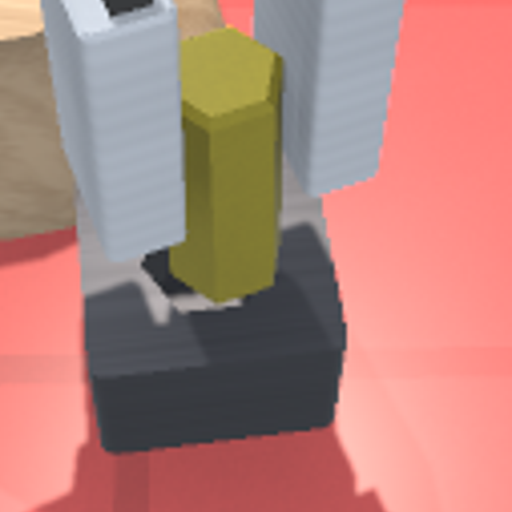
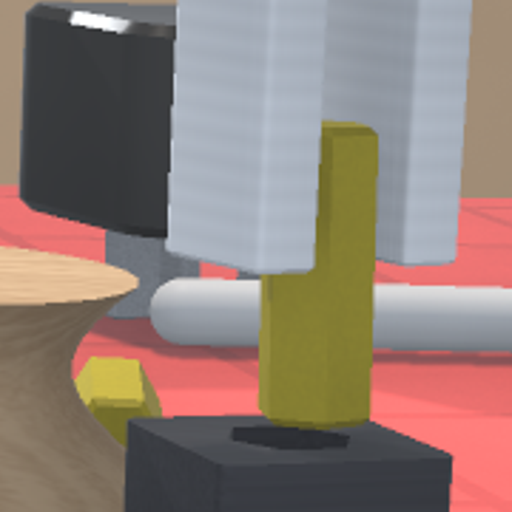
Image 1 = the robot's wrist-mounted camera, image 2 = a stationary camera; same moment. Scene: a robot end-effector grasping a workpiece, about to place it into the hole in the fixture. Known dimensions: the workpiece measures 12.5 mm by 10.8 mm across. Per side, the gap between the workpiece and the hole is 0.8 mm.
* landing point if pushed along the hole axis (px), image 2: (312, 439)
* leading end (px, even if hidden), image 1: (226, 258)
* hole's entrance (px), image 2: (289, 437)
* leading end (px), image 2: (313, 421)
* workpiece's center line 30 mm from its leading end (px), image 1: (220, 80)
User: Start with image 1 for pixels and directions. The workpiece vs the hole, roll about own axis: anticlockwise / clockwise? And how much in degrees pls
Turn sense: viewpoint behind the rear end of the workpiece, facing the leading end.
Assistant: anticlockwise, 14°
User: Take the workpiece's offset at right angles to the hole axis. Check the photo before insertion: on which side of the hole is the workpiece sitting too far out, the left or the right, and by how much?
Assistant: The right, 2 mm
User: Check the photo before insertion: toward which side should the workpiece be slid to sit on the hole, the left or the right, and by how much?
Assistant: The left, 2 mm
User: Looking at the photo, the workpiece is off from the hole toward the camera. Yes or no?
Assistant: Yes
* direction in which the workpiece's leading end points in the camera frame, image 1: [-0.02, 0.63, 0.78]
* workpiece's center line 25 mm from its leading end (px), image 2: (319, 184)
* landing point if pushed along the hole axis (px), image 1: (226, 268)
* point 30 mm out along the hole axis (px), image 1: (203, 90)
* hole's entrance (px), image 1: (206, 257)
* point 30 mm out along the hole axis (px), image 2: (305, 153)
